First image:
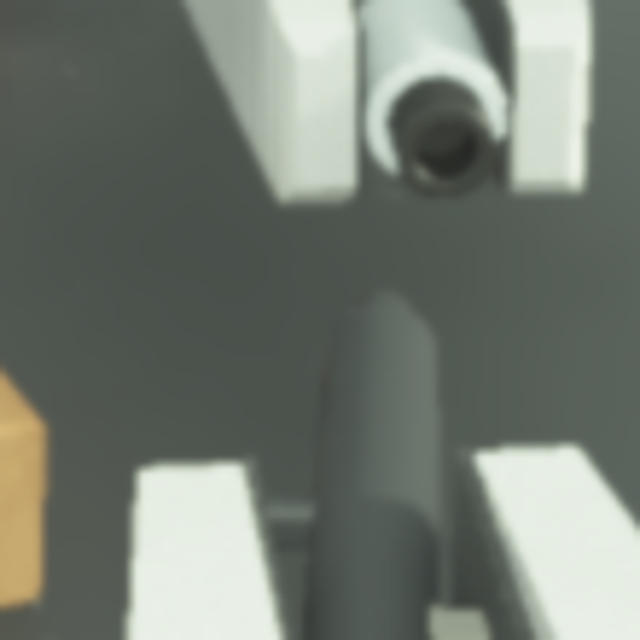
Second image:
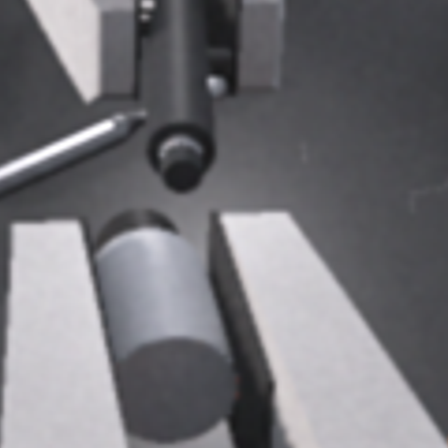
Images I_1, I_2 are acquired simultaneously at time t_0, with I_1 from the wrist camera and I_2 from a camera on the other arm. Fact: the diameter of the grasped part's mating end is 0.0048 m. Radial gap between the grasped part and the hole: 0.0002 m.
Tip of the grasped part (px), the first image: (381, 317)
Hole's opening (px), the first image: (447, 153)
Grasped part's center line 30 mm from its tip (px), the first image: (374, 535)
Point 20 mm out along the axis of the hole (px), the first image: (486, 264)
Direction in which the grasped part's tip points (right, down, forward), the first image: [0.12, -0.39, 0.91]
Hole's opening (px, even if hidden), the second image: (137, 243)
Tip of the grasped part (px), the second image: (182, 176)
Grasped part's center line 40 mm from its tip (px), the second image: (176, 26)
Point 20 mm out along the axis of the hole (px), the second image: (115, 147)
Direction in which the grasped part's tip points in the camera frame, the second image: [-0.09, 0.41, -0.91]
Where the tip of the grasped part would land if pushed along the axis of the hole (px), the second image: (211, 274)
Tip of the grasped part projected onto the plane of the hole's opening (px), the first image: (352, 203)
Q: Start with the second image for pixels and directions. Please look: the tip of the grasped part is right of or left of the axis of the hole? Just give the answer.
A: Right
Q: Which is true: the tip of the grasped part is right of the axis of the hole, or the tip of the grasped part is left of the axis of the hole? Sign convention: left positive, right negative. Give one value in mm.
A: -6.5
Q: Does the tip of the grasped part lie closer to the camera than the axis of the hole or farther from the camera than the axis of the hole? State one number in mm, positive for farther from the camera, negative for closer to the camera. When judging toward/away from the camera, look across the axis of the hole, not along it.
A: 6.0
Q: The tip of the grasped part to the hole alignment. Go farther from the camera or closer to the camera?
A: Closer
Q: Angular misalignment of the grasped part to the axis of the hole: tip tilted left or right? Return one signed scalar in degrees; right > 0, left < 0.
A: -8
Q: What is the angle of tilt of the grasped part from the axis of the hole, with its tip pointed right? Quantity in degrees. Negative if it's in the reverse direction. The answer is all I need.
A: -8
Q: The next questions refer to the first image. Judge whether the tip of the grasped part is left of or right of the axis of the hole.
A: Left
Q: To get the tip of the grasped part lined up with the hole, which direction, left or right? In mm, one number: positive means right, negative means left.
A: 8.6
